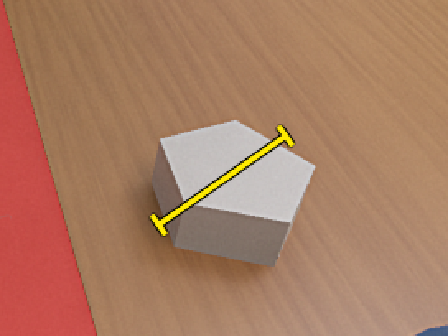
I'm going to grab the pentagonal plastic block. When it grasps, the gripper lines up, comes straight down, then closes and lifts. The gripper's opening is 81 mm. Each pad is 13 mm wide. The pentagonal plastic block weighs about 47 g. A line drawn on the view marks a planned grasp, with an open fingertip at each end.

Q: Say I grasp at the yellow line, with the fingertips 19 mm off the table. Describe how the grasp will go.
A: It's held firmly, and lifts cleanly.
